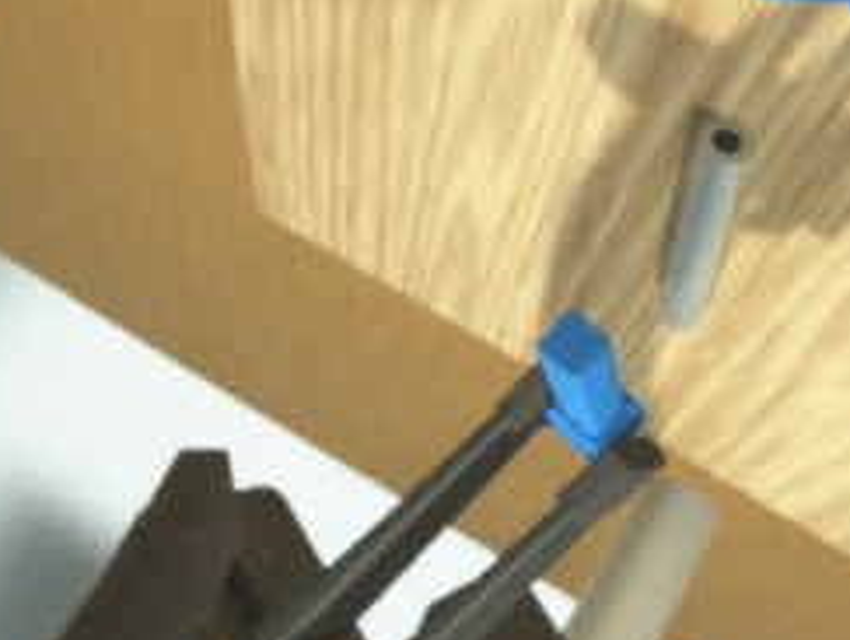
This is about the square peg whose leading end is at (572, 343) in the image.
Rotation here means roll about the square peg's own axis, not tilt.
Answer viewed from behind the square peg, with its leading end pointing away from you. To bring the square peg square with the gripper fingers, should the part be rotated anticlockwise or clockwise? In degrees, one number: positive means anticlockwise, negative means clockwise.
14
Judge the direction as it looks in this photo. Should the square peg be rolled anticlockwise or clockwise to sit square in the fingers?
Clockwise
